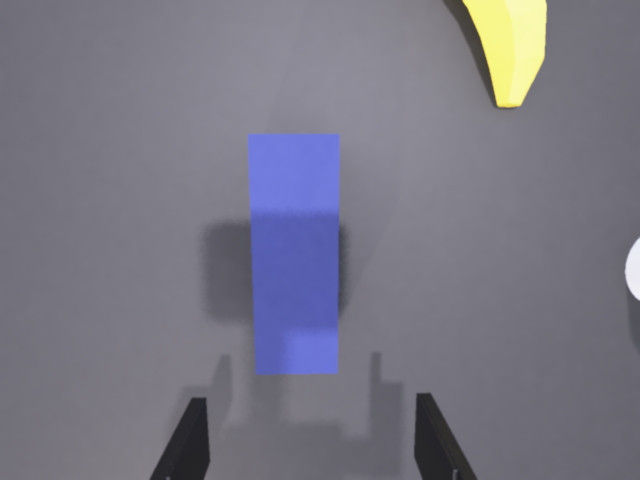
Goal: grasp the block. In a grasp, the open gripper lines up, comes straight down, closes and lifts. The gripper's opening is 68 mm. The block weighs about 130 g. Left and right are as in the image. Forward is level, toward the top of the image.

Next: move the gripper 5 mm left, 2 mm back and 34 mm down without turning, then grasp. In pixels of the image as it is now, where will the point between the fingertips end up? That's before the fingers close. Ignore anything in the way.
(300, 378)

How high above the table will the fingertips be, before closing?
48 mm

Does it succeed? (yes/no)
no

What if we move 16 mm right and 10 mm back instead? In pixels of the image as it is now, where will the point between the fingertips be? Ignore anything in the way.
(361, 453)

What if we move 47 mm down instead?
(311, 358)

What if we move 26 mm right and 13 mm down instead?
(384, 402)
